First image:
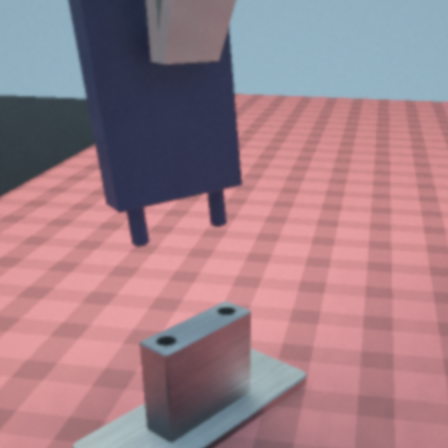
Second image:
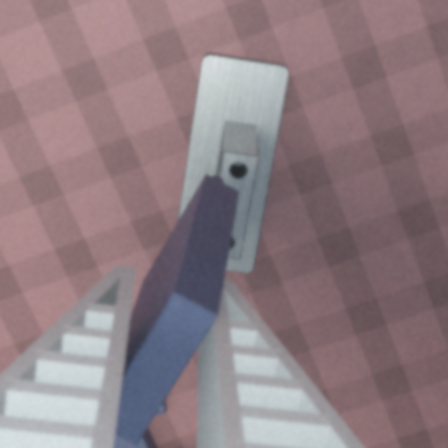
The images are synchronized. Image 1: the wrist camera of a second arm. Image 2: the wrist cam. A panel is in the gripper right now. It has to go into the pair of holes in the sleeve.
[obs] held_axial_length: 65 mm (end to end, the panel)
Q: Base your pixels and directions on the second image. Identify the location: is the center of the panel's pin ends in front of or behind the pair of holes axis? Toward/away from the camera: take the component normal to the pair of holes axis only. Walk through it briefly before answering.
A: The second image: tip at [195, 216], pair of holes at [232, 206]
The first image: tip at [181, 234], pair of holes at [197, 325]
Let g be the gap along the axis, d the offset away from the second image's camera, and s the offset to the right in the second image
s ≈ -9.9 mm
In the second image it looks 2.8 mm out along the axis: 0.41 g + 0.91 d + 0.04 s = 2.8
In the first image it looks 24.3 mm out along the axis: 0.88 g - 0.36 d - 0.3 s = 24.3
Solving: g = 21.7 mm, d = -6.3 mm
So: In front
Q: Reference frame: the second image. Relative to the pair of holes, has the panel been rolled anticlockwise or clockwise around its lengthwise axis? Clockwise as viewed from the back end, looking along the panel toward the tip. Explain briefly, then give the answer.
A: Across its tip, its midline runs from [187, 213] to [202, 220]
Matched to the pair of holes, that would run from [186, 215] to [203, 218]
So it's rolled about 20° clockwise
So: Clockwise
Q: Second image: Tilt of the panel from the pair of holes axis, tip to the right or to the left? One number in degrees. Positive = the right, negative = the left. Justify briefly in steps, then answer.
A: Tip at [195, 216]
50 mm back along its center line: [166, 326]
If it were straight, that would be at [184, 320]
The difference has a component of 17.7 px to the left
At about 4.86 px/mm, that's 17.7 / 4.86 = 3.6 mm
Its back end leans asin(3.6 / 50) = 4° that way, so its tip points to the right
So: +4
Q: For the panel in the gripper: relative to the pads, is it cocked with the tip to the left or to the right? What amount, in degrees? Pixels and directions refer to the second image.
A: 7° right
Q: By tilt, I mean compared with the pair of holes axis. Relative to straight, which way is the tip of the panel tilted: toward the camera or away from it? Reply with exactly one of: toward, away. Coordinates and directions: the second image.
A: toward
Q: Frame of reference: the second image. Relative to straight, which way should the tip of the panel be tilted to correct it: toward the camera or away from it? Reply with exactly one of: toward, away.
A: away
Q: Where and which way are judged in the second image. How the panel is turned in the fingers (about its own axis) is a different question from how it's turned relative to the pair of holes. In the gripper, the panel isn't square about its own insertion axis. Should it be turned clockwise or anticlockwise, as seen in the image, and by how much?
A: anticlockwise, 19°
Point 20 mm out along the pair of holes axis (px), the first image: [195, 255]
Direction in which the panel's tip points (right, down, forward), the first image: [0.07, 0.88, 0.47]
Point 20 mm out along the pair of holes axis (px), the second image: [231, 237]
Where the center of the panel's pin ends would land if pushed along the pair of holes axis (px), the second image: [198, 184]
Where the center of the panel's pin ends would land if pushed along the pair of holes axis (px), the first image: [184, 307]
